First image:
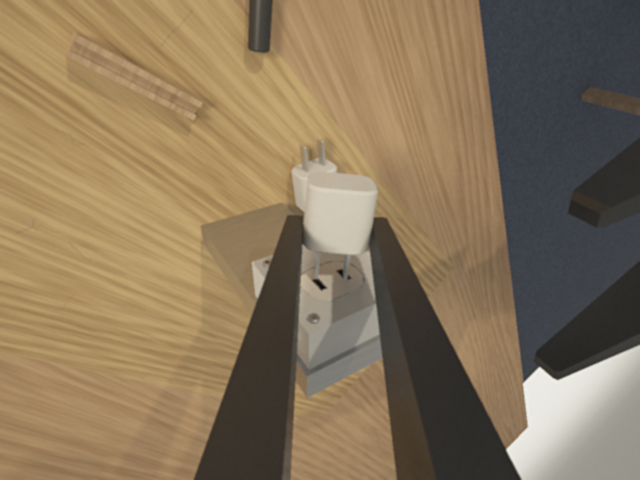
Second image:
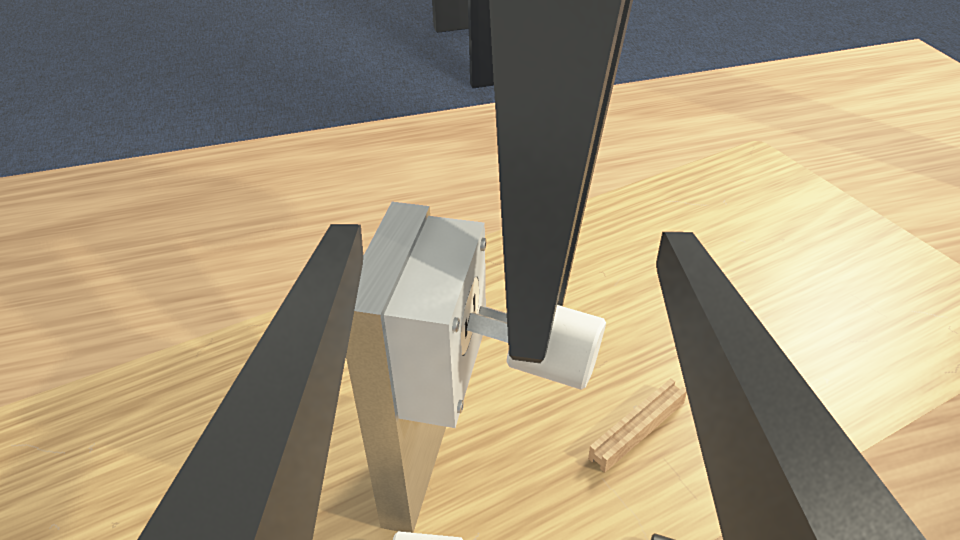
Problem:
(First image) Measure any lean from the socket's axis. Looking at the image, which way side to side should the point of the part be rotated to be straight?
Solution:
Right
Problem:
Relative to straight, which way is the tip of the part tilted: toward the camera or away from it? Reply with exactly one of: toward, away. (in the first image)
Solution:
toward
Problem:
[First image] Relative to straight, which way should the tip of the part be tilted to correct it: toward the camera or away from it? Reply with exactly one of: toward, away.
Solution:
away
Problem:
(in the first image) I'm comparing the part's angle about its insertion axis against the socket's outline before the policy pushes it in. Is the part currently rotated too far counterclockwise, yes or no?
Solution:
No.
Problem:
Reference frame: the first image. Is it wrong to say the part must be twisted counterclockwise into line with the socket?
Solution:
No
